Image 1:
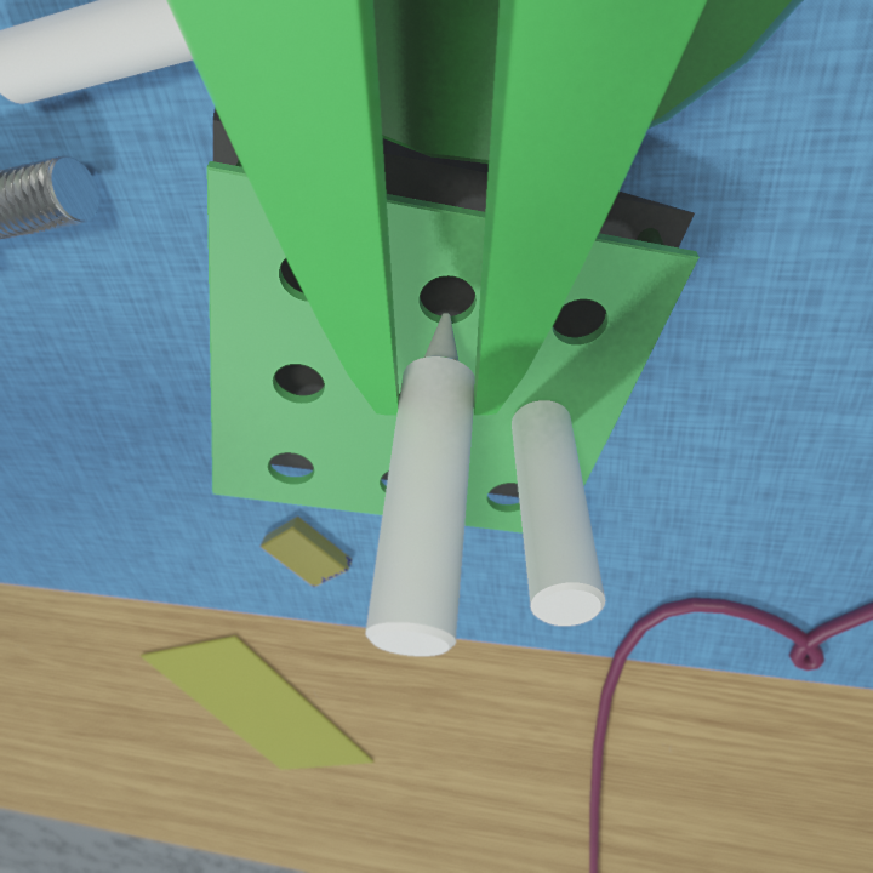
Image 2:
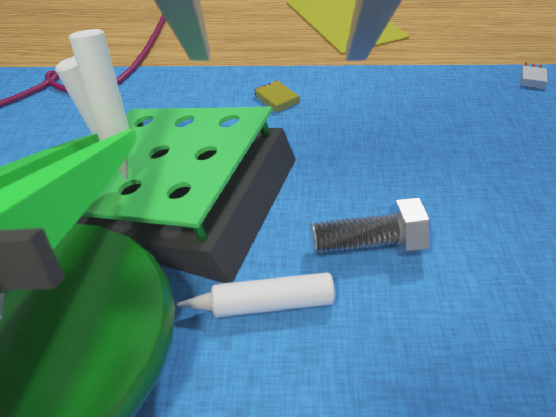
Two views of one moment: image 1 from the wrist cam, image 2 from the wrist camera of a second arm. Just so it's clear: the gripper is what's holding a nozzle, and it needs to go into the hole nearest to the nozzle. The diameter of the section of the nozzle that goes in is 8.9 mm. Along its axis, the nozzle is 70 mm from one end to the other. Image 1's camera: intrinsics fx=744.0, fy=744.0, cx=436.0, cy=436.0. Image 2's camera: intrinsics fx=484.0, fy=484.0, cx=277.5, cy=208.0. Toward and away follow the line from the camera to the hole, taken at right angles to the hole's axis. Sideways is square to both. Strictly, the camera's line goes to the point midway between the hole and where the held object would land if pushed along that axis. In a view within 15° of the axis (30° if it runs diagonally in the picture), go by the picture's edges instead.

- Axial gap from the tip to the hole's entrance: 5 mm
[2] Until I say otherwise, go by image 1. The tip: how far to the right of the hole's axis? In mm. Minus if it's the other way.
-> 0
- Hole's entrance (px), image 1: x=447, y=300
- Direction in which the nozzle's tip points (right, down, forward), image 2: [0.10, 0.87, 0.49]
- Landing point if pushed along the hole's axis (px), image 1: x=445, y=303
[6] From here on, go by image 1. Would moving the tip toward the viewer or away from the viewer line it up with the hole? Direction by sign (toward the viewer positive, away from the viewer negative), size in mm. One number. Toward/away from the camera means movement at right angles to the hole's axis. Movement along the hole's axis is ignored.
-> 1
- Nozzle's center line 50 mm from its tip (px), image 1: x=422, y=529
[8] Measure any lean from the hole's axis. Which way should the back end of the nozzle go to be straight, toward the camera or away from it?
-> Toward the camera, by 13°.
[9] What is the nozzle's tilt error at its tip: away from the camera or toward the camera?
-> The tip is off by 13° toward the camera.
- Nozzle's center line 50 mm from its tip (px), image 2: x=98, y=79
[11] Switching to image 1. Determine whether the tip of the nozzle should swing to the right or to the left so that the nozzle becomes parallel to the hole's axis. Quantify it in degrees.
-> Left, 5°
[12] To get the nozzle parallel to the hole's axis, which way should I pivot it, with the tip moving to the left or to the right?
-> Left
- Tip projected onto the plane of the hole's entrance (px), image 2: x=130, y=186
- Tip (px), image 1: x=446, y=315
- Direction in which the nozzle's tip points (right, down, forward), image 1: [0.09, -0.84, 0.54]
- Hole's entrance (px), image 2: x=129, y=187
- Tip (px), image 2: x=126, y=179
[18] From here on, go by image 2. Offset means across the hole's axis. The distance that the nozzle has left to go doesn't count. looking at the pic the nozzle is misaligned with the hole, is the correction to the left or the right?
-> to the left
